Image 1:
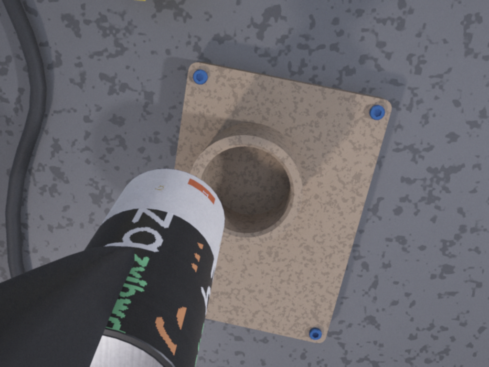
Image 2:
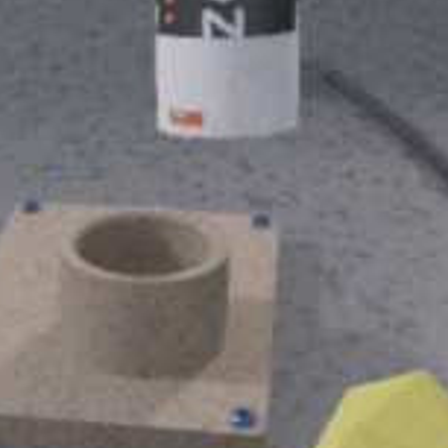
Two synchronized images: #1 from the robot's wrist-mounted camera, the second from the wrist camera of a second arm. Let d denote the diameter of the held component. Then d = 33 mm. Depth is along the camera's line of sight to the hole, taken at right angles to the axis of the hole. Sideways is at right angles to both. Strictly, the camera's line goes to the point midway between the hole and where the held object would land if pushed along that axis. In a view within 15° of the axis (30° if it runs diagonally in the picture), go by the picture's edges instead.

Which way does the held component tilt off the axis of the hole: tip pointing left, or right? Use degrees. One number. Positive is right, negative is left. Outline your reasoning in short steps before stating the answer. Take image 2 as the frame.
Tip at (227, 126)
20 mm back along its center line: (226, 41)
If it were straight, that would be at (231, 44)
The difference has a component of 3.9 px left
At about 4.33 px/mm, that's 3.9 / 4.33 = 0.9 mm
Its rear end leans asin(0.9 / 20) = 3° that way, so its tip points right
Final answer: 3

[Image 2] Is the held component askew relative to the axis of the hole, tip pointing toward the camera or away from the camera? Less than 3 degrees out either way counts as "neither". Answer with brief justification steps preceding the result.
If it were straight, the held component would be seen about 69° from end-on
It's seen about 80° from end-on
Its rear end leans 80 - 69 = 11° away from the camera, so its tip points toward the camera
Final answer: Toward

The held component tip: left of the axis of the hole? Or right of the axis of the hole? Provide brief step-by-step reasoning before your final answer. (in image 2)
Tip at (227, 126), hole at (144, 241)
Gap along the axis ≈ 31.3 mm
Pushed straight in, it lands at (222, 244)
Its miss has a component of 78.0 px right
Scale that way ≈ 4.0 px/mm
Offset = 78.0 / 4.0 = 19.5 mm
Final answer: Right

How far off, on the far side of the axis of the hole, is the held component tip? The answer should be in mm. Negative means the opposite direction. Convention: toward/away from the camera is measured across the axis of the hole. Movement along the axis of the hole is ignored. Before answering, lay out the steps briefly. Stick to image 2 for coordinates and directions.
Image 2: tip at (227, 126), hole at (144, 241)
Image 1: tip at (171, 215), hole at (244, 192)
Let g be the gap along the axis, d the offset away from image 2's camera, and s the offset to the right in image 2
s ≈ 19.5 mm
In image 2 it looks 27.8 mm out along the axis: 0.9 g + 0.44 d - 0.02 s = 27.8
In image 1 it looks 13.9 mm out along the axis: 0.33 g + 0.92 d + 0.19 s = 13.9
Solving: g = 31.4 mm, d = -0.2 mm
Final answer: -0.2
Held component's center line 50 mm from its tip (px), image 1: (119, 344)
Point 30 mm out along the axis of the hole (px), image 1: (234, 222)
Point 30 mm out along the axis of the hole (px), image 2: (145, 129)
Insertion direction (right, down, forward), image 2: [0.00, 0.89, 0.45]
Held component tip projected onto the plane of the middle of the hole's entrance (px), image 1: (193, 185)

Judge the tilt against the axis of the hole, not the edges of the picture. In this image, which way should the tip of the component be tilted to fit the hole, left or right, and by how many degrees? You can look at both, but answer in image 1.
Right, 6 degrees

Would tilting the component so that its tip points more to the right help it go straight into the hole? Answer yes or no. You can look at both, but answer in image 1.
yes
